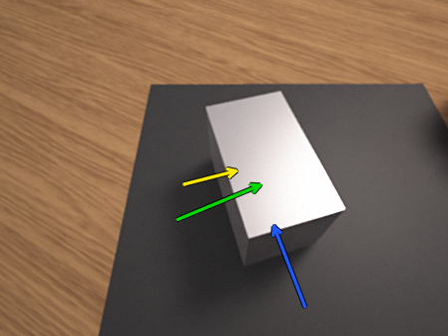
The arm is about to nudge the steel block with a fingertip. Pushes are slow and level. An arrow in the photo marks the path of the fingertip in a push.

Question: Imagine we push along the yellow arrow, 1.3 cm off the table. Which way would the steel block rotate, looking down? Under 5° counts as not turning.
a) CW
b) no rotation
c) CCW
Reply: a
